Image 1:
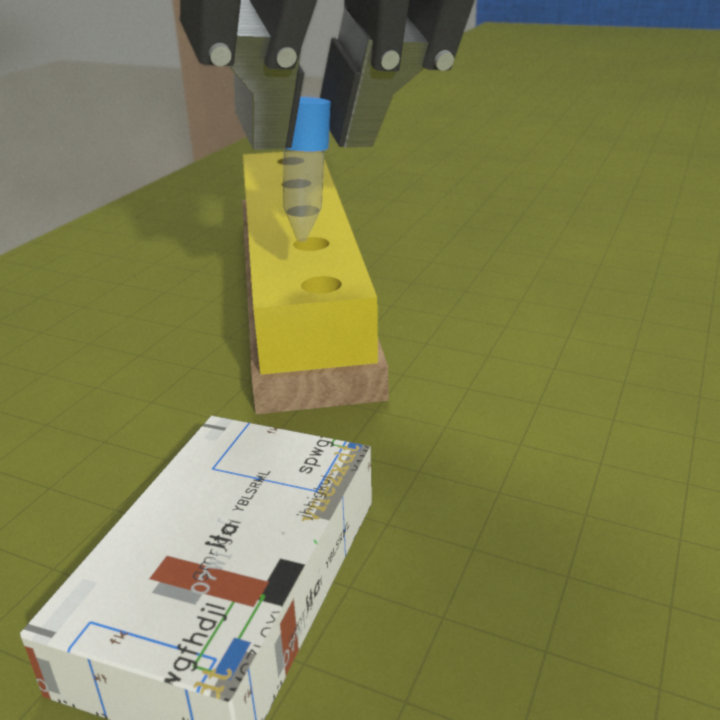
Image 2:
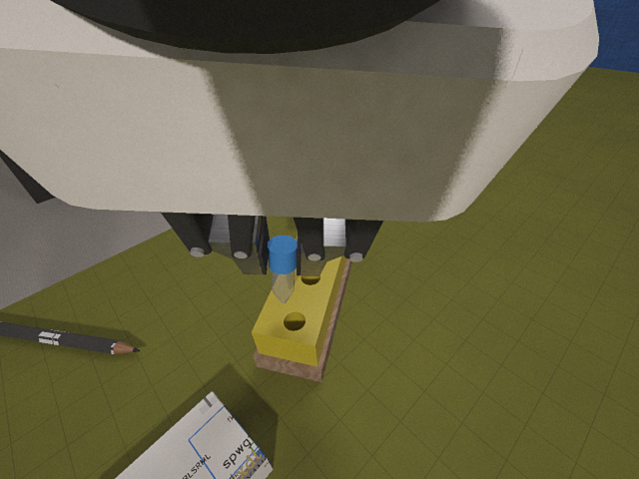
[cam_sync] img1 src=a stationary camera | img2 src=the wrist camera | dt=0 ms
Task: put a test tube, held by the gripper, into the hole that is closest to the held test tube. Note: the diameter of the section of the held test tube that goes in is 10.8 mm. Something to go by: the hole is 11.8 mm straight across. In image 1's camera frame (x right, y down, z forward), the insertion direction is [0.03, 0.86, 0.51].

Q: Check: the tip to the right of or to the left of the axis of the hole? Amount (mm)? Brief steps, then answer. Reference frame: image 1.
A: Tip at (301, 240), hole at (321, 284)
Gap along the axis ≈ 13.6 mm
Pushed straight in, it lands at (304, 284)
Its miss has a component of 17.0 px to the left
Scale that way ≈ 3.47 px/mm
Offset = 17.0 / 3.47 = 4.9 mm
Answer: 4.9 mm left
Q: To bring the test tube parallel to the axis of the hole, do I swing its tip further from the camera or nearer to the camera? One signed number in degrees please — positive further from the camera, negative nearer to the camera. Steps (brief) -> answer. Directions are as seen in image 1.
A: Tip at (301, 240)
30 mm back along its center line: (304, 130)
If it were straight, that would be at (294, 132)
The difference has a component of 2.4 px further from the camera
At about 0.98 px/mm, that's 2.4 / 0.98 = 2.4 mm
Its upper end leans asin(2.4 / 30) = 5° that way, so its tip points nearer to the camera
Answer: 5
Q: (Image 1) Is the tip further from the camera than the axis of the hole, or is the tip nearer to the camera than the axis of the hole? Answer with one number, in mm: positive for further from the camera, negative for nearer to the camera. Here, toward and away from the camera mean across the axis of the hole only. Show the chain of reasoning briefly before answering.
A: Image 1: tip at (301, 240), hole at (321, 284)
Image 2: tip at (283, 301), hole at (294, 321)
Let g be the gap along the axis, d the offset away from image 1's camera, and s the offset to the right in image 1
s ≈ -4.9 mm
In image 1 it looks 12.7 mm out along the axis: 0.91 g + 0.43 d + 0.01 s = 12.7
In image 2 it looks -3.7 mm across the axis (right is positive): 0.51 d + 0.86 s = -3.7
Solving: g = 13.5 mm, d = 1.0 mm
Answer: 1.0
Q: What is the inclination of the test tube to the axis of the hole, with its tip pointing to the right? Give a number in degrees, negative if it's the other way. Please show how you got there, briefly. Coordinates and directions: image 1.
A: Tip at (301, 240)
30 mm back along its center line: (304, 130)
If it were straight, that would be at (294, 132)
The difference has a component of 10.5 px to the right
At about 3.83 px/mm, that's 10.5 / 3.83 = 2.7 mm
Its upper end leans asin(2.7 / 30) = 5° that way, so its tip points to the left
Answer: -5
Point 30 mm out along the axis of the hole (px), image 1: (315, 183)
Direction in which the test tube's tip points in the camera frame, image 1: [-0.06, 0.90, 0.43]
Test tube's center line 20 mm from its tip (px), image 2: (283, 273)
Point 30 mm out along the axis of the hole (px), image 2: (287, 283)
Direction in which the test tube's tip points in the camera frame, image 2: [-0.06, 0.78, 0.62]
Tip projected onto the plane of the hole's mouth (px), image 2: (286, 317)
